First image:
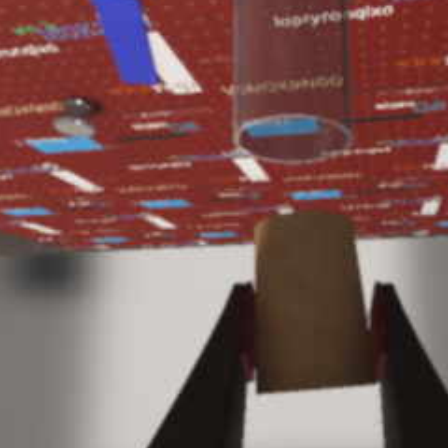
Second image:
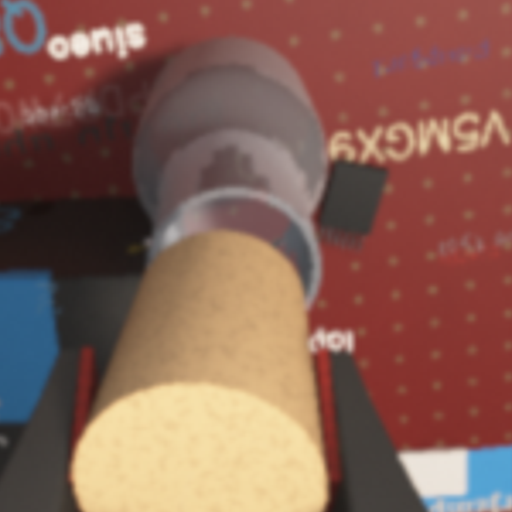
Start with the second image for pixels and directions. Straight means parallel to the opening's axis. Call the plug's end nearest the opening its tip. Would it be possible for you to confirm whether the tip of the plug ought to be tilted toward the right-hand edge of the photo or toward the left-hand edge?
It ought to be tilted toward the left-hand edge.
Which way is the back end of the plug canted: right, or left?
It's canted left.
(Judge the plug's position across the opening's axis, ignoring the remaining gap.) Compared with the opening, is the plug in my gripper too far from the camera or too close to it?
It's too close to the camera.
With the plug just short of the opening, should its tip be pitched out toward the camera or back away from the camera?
Back away from the camera
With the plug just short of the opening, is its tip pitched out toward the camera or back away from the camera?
Out toward the camera
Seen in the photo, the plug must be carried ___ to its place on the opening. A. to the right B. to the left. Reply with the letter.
A
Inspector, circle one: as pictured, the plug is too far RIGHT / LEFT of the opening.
Left
